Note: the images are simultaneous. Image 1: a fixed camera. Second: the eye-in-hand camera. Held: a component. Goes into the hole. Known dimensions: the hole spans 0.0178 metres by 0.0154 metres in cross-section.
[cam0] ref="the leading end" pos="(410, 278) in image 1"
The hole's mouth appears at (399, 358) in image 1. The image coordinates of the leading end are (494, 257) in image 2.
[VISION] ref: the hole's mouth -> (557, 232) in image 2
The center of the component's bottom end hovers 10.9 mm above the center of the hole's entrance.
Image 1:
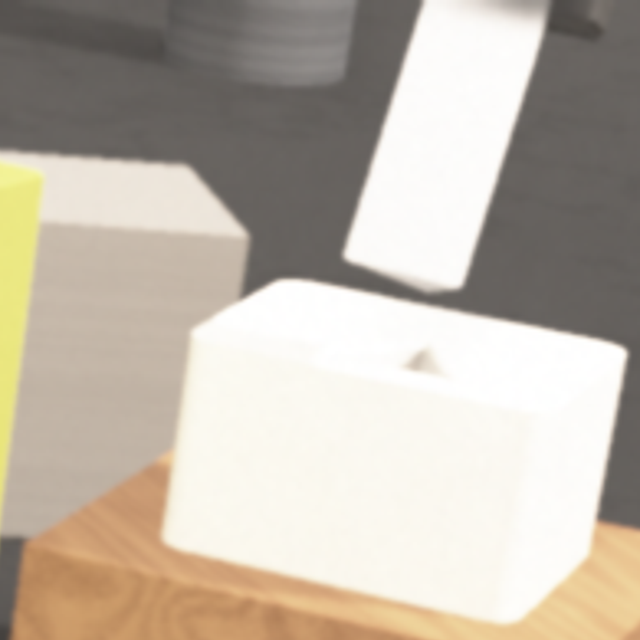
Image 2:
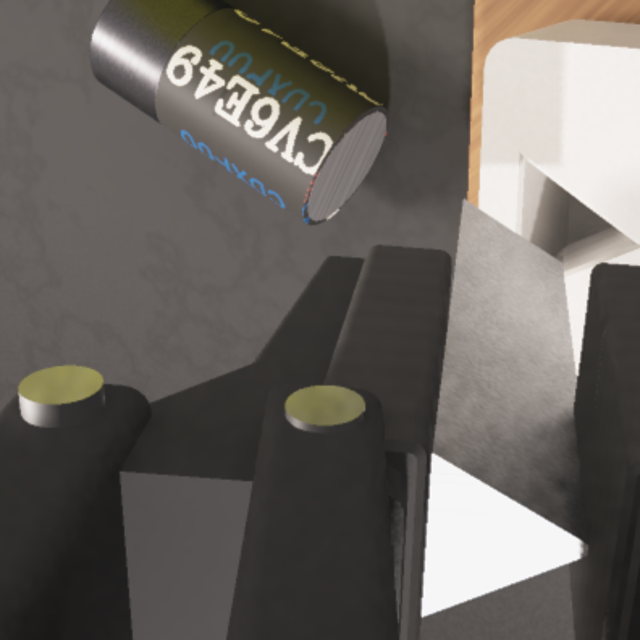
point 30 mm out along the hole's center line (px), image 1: (441, 111)
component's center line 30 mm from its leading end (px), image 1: (488, 33)
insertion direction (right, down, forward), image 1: [-0.09, 0.93, 0.36]
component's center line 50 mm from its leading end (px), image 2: (485, 499)
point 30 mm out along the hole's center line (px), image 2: (467, 310)
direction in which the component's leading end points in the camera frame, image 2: [0.02, -0.41, 0.91]
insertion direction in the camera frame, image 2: [0.37, -0.32, 0.87]
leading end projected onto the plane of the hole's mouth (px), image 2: (524, 233)
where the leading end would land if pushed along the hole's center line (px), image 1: (395, 367)
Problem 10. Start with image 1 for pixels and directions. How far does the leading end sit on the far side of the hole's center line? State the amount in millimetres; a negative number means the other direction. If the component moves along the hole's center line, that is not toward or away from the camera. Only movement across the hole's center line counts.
-5
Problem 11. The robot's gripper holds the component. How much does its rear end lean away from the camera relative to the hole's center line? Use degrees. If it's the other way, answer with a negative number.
19
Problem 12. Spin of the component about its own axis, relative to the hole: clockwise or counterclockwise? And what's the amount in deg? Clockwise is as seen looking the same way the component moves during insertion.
clockwise, 3°
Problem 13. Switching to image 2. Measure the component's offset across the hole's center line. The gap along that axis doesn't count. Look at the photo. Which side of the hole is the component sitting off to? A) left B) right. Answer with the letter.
A
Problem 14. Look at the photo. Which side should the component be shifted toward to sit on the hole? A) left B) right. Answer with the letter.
B
